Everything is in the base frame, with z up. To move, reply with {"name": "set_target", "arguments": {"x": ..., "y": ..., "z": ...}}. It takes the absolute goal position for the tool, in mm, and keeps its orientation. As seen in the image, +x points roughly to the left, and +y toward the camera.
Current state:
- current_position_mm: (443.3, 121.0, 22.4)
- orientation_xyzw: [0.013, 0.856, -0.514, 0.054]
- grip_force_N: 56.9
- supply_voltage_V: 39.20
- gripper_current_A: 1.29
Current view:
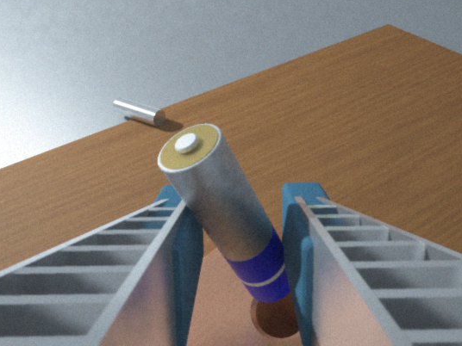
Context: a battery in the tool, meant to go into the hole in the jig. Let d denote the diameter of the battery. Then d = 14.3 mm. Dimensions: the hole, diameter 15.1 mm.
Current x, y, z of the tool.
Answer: (443.3, 121.0, 22.4)
